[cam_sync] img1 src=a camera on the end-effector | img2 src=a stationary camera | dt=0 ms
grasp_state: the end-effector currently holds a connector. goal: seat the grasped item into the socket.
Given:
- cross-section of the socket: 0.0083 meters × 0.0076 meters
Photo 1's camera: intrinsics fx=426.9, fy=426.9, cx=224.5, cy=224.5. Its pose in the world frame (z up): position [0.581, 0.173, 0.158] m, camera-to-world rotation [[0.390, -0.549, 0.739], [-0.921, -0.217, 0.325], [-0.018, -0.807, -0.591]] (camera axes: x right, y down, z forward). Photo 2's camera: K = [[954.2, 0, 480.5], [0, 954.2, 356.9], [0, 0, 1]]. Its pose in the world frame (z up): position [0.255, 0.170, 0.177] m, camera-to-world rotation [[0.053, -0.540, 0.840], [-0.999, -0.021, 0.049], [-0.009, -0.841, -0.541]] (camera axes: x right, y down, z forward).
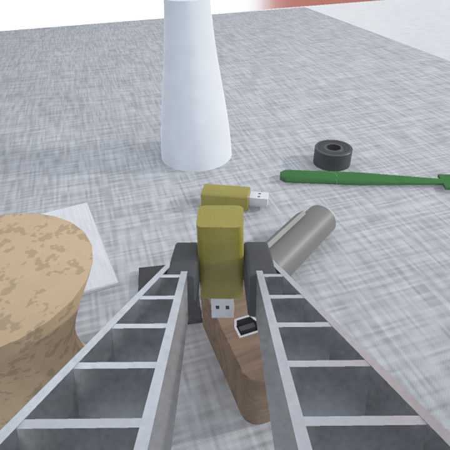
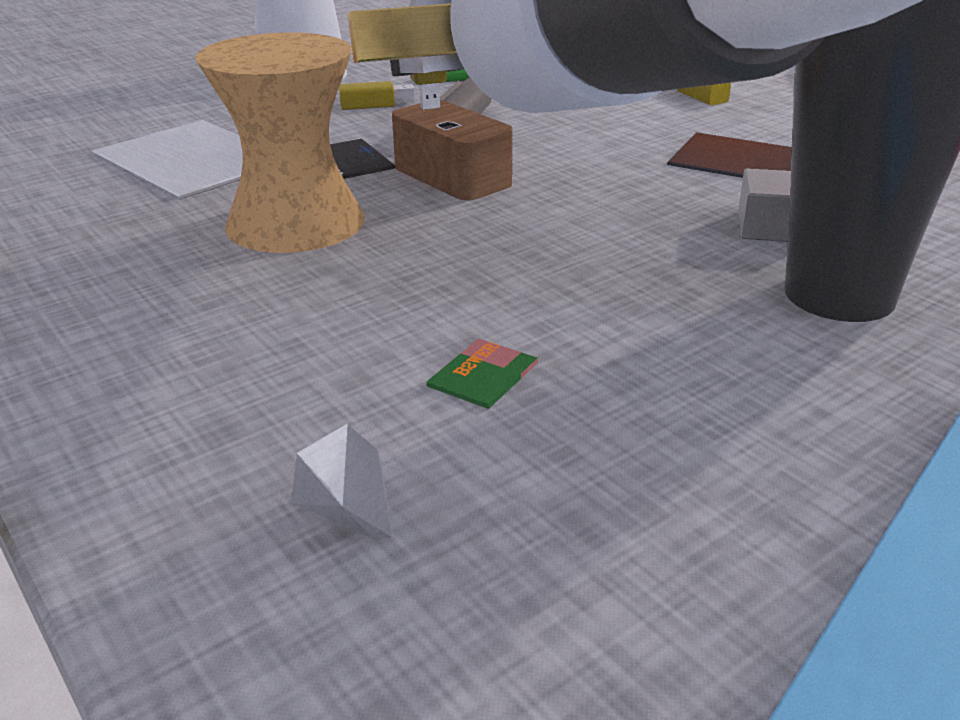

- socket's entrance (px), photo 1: (247, 325)
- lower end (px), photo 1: (223, 310)
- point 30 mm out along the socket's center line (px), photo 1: (248, 267)
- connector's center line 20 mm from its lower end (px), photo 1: (221, 270)
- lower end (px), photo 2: (429, 106)
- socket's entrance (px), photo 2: (447, 125)
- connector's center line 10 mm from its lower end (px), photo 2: (428, 84)
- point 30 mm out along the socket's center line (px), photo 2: (445, 60)
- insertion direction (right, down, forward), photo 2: [0.01, 0.84, 0.54]
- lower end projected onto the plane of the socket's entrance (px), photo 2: (430, 129)
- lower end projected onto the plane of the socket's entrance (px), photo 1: (223, 329)
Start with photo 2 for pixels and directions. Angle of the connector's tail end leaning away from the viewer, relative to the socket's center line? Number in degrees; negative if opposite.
0
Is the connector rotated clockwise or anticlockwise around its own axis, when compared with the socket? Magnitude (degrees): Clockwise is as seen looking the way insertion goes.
clockwise, 22°
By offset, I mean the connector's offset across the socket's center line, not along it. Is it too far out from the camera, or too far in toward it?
Too far in toward the camera, 4.5 mm.
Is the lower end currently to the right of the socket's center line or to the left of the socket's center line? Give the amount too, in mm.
left, 8.1 mm
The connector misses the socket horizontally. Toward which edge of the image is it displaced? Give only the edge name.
left
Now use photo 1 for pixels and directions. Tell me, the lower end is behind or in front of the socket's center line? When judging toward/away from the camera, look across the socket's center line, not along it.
in front
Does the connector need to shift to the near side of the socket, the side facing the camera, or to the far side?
far
